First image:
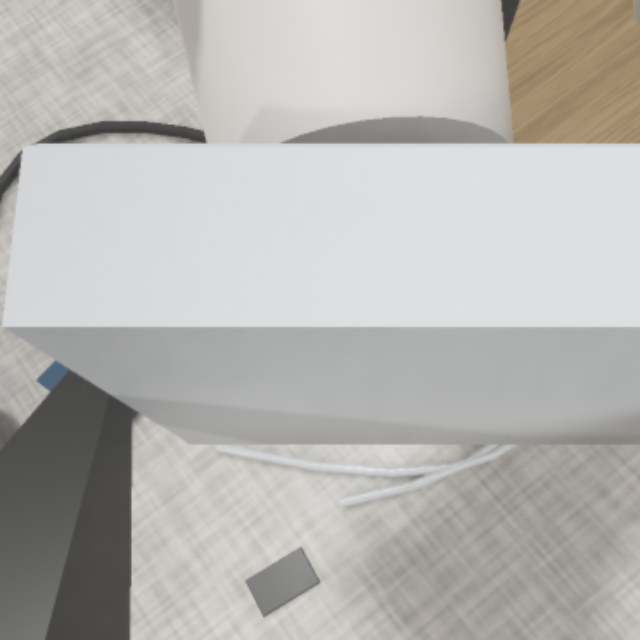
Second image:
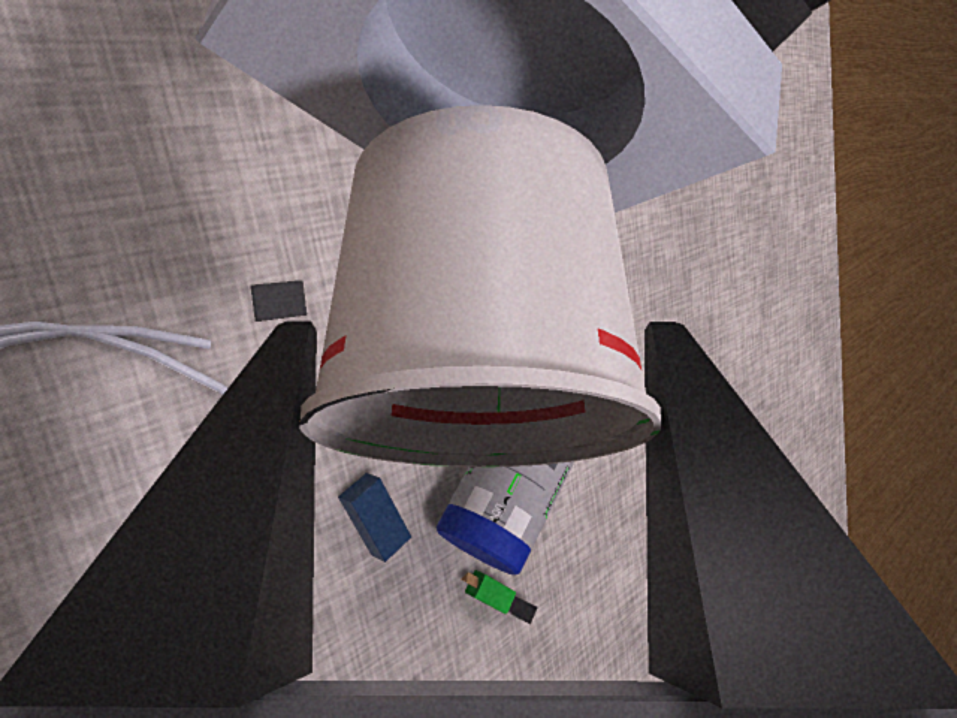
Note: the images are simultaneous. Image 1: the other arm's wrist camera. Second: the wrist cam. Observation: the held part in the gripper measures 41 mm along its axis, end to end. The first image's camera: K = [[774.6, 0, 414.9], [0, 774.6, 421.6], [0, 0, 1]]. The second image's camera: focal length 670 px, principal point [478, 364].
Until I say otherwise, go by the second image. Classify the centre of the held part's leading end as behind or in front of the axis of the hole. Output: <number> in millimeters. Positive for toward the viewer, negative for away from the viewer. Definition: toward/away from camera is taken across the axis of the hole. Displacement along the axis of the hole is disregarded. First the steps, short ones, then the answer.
The second image: leading end at [480, 191], hole at [498, 96]
The first image: leading end at [369, 188], hole at [403, 256]
Let g be the gap along the axis, d the offset away from the second image's camera, and s the offset to the right in the second image
s ≈ 1.0 mm
In the second image it looks 14.9 mm out along the axis: 0.76 g + 0.65 d = 14.9
In the first image it looks 9.4 mm out along the axis: 0.91 g - 0.35 d + 0.21 s = 9.4
Solving: g = 13.0 mm, d = 7.7 mm
So: -7.7
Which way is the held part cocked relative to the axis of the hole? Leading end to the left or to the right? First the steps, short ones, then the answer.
Leading end at [480, 191]
30 mm back along its center line: [480, 363]
If it were straight, that would be at [439, 358]
The difference has a component of 40.7 px to the right
At about 6.61 px/mm, that's 40.7 / 6.61 = 6.2 mm
Its tail end leans asin(6.2 / 30) = 12° that way, so its leading end points to the left
So: Left
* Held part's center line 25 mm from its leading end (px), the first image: [342, 22]
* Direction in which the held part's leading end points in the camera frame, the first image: [0.16, 0.98, -0.08]
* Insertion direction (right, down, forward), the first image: [0.00, 0.98, -0.21]
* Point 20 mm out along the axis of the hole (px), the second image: [471, 201]
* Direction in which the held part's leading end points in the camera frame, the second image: [0.00, -0.95, 0.32]
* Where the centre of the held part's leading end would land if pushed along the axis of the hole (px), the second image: [496, 128]
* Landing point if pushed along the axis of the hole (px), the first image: [368, 274]
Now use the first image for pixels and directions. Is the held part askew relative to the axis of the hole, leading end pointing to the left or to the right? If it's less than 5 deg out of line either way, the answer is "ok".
Right
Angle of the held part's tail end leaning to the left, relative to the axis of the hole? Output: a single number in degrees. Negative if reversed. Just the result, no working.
10
